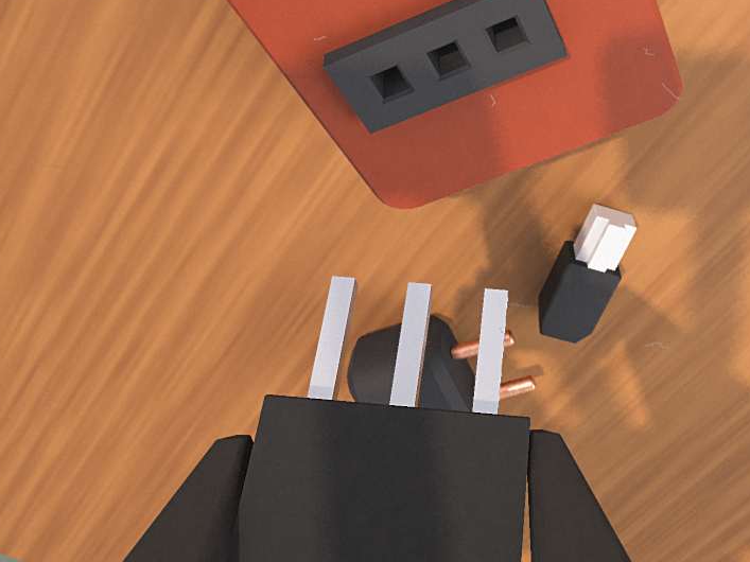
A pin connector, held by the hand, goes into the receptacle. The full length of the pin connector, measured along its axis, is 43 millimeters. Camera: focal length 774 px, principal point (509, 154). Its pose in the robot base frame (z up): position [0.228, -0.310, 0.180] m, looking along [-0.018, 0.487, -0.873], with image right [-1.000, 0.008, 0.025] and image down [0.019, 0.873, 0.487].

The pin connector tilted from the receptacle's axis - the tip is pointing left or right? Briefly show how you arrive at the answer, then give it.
Tip at (420, 287)
30 mm back along its center line: (391, 492)
If it were straight, that would be at (427, 469)
The difference has a component of 40.8 px left
At about 7.55 px/mm, that's 40.8 / 7.55 = 5.4 mm
Its tail end leans asin(5.4 / 30) = 10° that way, so its tip points right
Answer: right
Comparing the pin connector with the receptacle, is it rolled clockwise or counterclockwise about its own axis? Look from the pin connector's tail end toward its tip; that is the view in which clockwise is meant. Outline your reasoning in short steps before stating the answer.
Across its tip, its midline runs from (334, 280) to (507, 294)
Matched to the receptacle, that would run from (346, 292) to (501, 281)
So it's rolled about 23° clockwise
Answer: clockwise
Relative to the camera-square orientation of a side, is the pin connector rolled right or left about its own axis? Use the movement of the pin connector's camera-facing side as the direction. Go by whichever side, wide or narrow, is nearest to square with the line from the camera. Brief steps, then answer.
Across its tip, its midline runs from (334, 280) to (507, 294)
Square to the camera, that would run from (333, 275) to (506, 298)
So it's rolled about 8° left
Answer: left
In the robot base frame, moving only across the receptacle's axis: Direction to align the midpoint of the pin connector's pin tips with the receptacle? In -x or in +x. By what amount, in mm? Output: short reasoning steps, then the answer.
Move right ≈ 6.8 mm, along [-1.00, 0.00, -0.09]
Move away from the camera ≈ -14.3 mm, along [0.02, 0.98, -0.21]
x: 6.8 × -1.0 + -14.3 × 0.02 = -7.1 mm
Answer: -x, 7.1 mm
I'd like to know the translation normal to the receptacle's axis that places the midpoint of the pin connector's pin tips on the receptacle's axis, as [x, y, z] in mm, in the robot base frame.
[-7.1, -13.9, 2.4]
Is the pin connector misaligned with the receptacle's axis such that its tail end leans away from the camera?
yes
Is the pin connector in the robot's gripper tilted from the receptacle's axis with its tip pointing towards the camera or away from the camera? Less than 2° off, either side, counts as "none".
towards
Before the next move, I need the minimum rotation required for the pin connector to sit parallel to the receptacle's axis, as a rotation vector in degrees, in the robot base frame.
[19, -10, 4]
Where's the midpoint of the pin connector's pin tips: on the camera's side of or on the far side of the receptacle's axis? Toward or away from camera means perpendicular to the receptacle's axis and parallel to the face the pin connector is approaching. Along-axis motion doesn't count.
far side
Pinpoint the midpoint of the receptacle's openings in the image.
(447, 61)
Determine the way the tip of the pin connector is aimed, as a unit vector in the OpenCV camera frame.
[0.08, -0.86, 0.50]
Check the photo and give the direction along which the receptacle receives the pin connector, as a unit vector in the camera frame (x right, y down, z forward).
[-0.11, -0.66, 0.75]
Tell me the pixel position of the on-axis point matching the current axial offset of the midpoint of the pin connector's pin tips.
(461, 221)
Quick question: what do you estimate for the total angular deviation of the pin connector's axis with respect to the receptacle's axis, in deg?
22°
